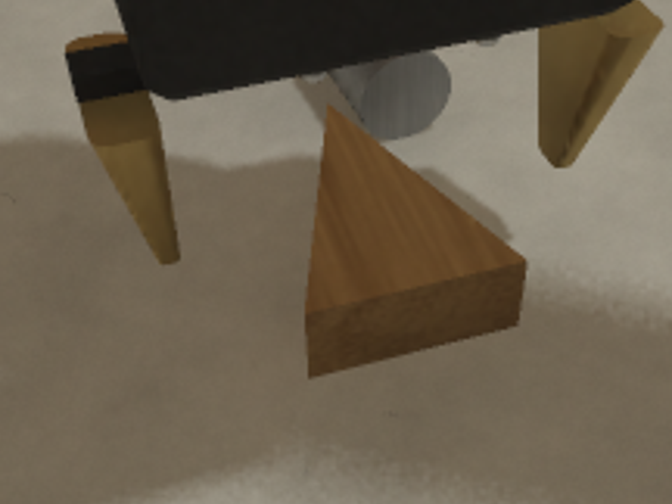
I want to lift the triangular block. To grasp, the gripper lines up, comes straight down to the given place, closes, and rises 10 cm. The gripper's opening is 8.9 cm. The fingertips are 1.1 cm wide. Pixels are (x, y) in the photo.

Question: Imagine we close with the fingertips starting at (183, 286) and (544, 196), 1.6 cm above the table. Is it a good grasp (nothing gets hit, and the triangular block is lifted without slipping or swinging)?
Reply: Yes
